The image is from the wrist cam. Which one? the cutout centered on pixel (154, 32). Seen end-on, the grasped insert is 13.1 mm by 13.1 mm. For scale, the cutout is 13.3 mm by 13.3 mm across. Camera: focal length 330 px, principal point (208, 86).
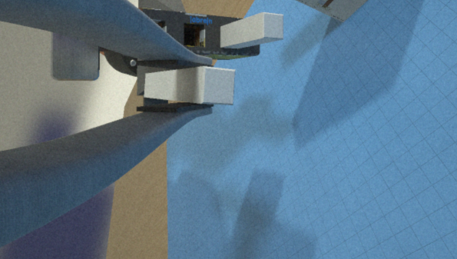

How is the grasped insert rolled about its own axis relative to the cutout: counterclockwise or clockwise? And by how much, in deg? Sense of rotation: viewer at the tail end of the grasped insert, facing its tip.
clockwise, 4 degrees

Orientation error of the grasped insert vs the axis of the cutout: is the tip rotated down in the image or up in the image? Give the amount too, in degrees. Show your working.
Tip at (155, 86)
50 mm back along its center line: (190, 86)
If it were straight, that would be at (190, 86)
The difference has a component of 0.0 px up in the image
At about 2.31 px/mm, that's 0.0 / 2.31 = 0.0 mm
Its tail end leans asin(0.0 / 50) = 0° that way
Answer: 0 degrees

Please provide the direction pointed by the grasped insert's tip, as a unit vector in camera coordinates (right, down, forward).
[-0.44, 0.00, 0.90]

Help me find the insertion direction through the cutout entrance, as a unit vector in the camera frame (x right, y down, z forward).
[-0.44, 0.00, 0.90]

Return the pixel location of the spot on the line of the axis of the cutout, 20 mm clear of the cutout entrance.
(165, 26)

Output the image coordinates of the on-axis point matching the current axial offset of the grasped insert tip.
(155, 31)

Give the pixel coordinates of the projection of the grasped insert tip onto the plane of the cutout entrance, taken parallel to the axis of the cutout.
(155, 86)
